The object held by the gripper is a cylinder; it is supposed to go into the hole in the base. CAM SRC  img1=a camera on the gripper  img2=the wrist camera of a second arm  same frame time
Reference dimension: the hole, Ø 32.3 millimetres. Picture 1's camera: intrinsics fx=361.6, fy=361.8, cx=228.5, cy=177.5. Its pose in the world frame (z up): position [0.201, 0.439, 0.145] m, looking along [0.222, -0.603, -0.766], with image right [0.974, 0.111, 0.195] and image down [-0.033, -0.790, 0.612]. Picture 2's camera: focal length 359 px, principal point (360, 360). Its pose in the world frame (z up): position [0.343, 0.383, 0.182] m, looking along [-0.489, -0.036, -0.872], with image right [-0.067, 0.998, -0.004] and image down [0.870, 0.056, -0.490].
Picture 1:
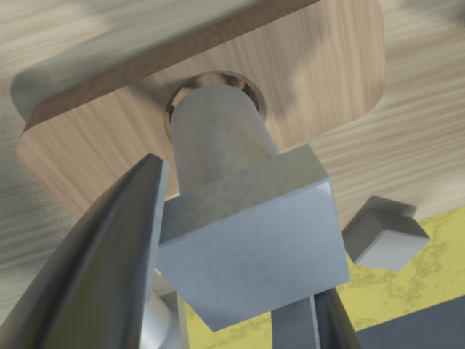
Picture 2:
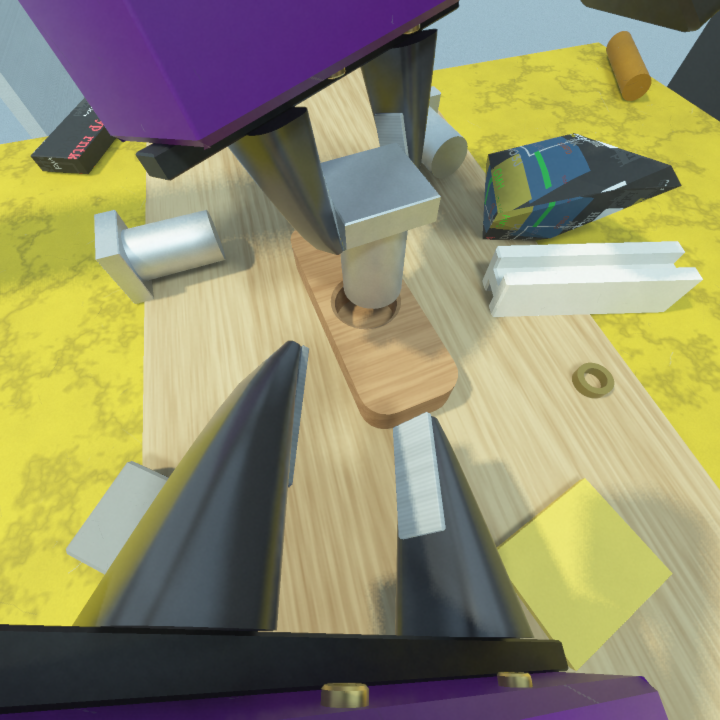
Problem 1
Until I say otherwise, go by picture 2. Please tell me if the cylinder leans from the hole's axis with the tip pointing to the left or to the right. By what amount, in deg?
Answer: 1.3° right

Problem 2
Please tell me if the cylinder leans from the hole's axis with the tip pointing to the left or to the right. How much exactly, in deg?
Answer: 1.3° right

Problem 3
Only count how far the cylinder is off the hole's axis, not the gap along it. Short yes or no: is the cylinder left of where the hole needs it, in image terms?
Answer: No

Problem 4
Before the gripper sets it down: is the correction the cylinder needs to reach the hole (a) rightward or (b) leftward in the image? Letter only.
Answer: b

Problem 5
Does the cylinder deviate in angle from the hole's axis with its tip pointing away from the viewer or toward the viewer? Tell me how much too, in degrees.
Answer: 0.3° away

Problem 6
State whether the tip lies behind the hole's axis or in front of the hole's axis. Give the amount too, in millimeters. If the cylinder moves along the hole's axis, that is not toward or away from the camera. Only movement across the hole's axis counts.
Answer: 2.2 mm behind

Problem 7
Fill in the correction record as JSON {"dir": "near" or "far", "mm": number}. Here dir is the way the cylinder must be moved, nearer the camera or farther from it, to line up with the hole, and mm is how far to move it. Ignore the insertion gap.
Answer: {"dir": "near", "mm": 2.2}

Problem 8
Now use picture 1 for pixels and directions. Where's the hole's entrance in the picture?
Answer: (216, 120)

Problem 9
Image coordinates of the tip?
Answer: (214, 125)

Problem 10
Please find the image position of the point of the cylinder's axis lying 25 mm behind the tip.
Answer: (230, 173)

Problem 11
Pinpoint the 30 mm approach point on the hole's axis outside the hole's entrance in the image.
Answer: (234, 172)

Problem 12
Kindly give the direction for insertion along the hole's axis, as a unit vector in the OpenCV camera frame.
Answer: [-0.20, -0.61, 0.77]

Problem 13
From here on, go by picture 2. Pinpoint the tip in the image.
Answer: (372, 285)

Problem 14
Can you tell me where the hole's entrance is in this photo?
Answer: (365, 300)

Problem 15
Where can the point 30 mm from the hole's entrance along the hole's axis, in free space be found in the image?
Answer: (366, 257)

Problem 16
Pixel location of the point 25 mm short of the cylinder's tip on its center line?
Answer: (372, 247)

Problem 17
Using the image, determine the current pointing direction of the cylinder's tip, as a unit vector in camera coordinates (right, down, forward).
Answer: [0.03, 0.49, 0.87]

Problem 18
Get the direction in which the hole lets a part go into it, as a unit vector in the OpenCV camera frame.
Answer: [0.00, 0.49, 0.87]

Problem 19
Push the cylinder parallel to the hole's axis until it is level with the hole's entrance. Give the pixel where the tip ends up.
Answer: (371, 296)

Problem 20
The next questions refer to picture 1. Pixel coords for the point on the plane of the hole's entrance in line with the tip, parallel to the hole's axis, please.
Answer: (210, 112)
